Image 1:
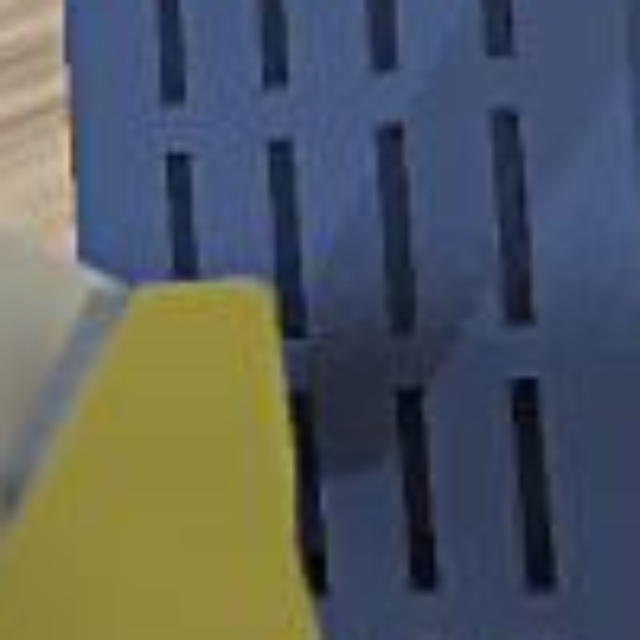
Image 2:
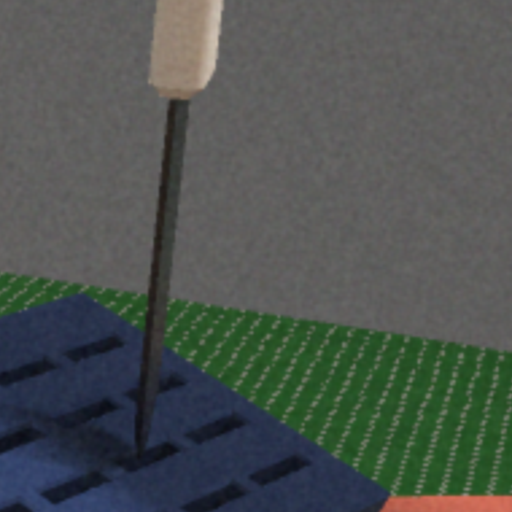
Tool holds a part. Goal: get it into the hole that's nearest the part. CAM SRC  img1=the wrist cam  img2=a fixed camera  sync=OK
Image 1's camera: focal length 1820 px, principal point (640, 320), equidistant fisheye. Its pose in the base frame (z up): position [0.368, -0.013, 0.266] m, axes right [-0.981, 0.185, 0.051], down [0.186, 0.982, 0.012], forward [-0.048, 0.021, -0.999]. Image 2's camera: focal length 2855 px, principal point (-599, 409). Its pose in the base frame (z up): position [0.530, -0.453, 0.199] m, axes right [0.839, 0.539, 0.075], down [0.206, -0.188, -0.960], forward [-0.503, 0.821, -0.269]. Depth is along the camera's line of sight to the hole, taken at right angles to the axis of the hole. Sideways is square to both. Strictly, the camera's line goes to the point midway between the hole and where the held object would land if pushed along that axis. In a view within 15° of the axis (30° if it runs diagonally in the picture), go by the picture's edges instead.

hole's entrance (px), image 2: (149, 454)
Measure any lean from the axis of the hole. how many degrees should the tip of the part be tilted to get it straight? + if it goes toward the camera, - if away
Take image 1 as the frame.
+21°
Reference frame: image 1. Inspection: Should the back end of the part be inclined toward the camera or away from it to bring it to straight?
The back end should be inclined 21° away from the camera.
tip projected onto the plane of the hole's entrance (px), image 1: (302, 455)
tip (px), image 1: (295, 457)
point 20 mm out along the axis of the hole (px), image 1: (208, 518)
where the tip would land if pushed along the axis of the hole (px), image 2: (137, 457)
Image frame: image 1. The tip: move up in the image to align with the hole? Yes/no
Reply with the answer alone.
no
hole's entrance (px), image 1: (304, 493)
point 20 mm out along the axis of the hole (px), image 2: (205, 354)
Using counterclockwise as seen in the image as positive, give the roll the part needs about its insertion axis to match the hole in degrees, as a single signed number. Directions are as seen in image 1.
-19
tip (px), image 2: (141, 450)
